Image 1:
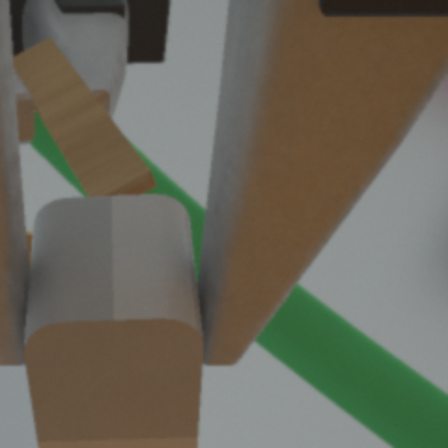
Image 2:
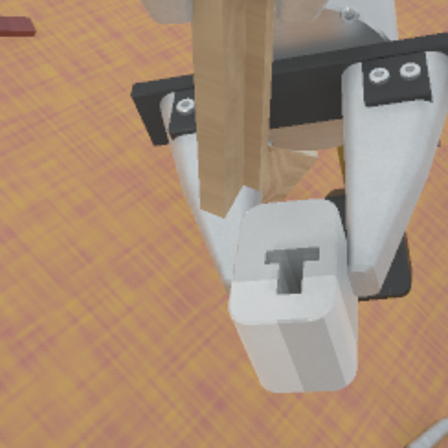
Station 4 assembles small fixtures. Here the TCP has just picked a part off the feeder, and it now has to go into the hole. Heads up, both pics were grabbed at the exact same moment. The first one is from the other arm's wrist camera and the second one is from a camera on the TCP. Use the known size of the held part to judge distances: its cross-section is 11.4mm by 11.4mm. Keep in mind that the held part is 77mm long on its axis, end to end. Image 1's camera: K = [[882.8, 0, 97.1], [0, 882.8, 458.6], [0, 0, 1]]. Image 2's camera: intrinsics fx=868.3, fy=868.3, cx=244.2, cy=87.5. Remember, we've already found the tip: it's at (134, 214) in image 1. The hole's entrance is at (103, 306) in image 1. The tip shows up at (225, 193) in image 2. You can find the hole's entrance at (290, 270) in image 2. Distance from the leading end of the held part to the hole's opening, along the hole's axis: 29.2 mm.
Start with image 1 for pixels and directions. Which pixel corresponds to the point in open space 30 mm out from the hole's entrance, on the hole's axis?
(103, 192)
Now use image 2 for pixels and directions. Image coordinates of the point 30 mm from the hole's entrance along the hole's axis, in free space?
(255, 170)
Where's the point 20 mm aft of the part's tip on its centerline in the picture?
(225, 124)
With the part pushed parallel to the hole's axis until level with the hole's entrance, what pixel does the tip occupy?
(263, 289)
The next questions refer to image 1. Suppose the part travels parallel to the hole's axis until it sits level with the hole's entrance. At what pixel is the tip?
(139, 324)
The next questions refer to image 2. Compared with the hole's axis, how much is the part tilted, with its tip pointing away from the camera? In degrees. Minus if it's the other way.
13
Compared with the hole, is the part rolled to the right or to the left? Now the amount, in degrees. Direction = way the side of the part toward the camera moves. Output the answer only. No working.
19 deg left
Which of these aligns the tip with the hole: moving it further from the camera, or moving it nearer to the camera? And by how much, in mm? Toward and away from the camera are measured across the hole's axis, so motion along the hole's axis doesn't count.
1.9 mm further
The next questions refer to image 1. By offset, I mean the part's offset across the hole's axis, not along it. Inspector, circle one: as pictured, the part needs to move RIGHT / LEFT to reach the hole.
Left
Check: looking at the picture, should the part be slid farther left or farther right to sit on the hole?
Farther left
